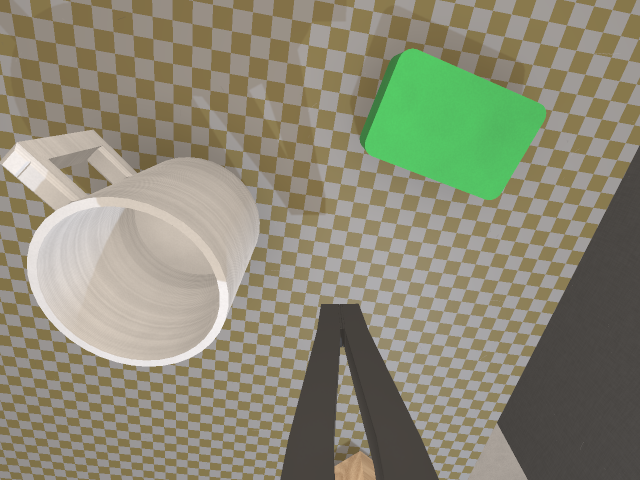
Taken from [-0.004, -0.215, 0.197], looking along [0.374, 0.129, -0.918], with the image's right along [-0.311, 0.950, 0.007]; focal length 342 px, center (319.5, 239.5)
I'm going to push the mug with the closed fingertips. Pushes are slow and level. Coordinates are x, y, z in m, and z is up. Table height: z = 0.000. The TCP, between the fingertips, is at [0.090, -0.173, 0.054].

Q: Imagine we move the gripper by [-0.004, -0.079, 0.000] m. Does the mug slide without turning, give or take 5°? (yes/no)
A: yes

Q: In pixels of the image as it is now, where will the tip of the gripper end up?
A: [183, 262]

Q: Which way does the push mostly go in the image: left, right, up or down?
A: left

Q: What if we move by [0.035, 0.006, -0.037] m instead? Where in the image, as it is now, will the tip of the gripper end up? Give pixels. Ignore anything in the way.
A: [326, 324]

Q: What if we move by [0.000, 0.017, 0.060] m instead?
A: [395, 427]
